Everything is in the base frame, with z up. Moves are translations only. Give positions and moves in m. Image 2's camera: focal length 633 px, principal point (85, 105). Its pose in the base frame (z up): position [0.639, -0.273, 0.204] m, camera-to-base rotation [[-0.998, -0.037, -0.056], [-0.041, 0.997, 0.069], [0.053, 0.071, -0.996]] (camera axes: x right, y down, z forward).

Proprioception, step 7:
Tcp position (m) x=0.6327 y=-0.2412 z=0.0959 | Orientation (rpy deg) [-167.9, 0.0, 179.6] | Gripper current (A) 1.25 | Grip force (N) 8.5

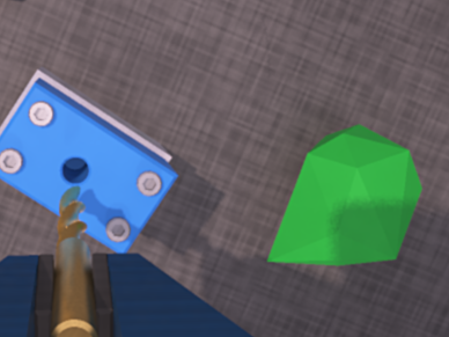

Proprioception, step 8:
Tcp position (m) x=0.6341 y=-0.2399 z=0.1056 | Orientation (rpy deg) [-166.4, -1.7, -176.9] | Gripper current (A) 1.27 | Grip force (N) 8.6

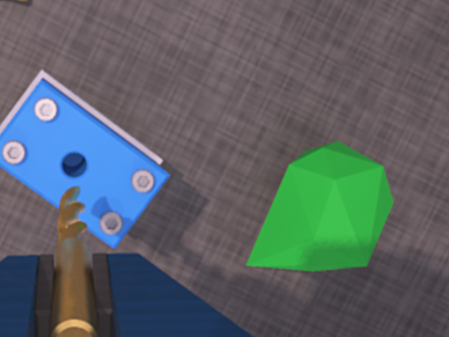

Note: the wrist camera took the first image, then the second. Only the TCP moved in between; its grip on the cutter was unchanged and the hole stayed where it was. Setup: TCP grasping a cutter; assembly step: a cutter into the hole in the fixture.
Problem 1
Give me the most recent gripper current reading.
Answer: 1.27 A
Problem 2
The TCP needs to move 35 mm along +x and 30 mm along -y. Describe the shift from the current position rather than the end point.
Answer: x=0.0350 y=-0.0300 z=0.0000
